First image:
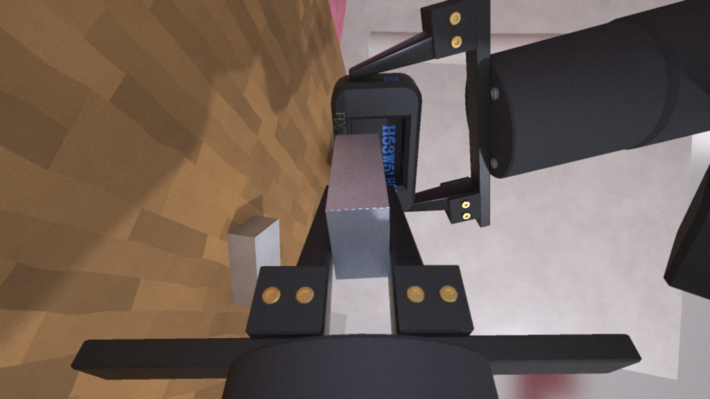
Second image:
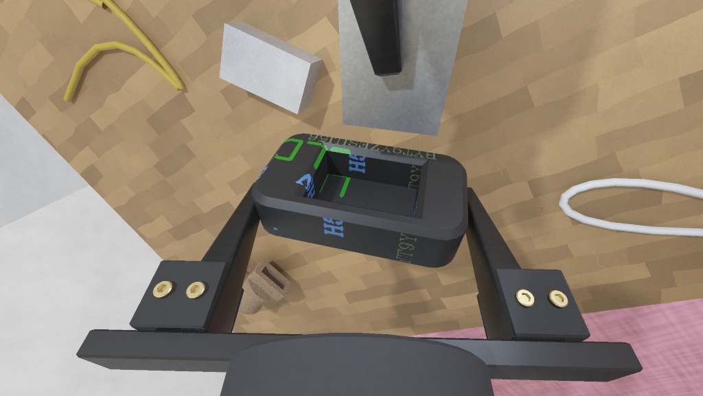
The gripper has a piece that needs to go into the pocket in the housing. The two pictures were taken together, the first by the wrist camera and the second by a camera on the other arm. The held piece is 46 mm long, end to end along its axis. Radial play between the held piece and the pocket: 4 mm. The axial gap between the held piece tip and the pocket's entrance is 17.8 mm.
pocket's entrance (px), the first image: (378, 156)
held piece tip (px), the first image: (359, 165)
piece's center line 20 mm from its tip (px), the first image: (359, 194)
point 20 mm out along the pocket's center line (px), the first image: (381, 179)
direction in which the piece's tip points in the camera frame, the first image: [-0.02, -0.58, 0.81]
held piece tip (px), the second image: (393, 115)
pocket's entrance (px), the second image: (366, 175)
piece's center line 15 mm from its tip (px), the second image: (397, 64)
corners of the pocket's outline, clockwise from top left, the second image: (325, 145), (422, 161), (416, 212), (302, 191)
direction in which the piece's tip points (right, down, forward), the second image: [-0.01, 0.70, 0.71]
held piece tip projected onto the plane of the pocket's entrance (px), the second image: (387, 161)
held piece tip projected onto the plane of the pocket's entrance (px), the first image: (358, 146)
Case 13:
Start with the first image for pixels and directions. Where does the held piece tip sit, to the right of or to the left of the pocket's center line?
left
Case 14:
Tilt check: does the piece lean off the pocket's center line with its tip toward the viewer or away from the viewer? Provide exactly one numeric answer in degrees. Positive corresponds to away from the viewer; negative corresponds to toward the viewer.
-0.9
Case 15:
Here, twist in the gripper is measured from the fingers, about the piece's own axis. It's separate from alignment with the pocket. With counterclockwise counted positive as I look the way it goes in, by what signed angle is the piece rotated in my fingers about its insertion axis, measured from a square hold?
2.9°
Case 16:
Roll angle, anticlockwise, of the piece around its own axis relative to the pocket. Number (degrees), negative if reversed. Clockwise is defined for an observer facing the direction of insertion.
0.8
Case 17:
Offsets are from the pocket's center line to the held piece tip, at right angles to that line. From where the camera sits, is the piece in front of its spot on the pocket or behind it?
in front
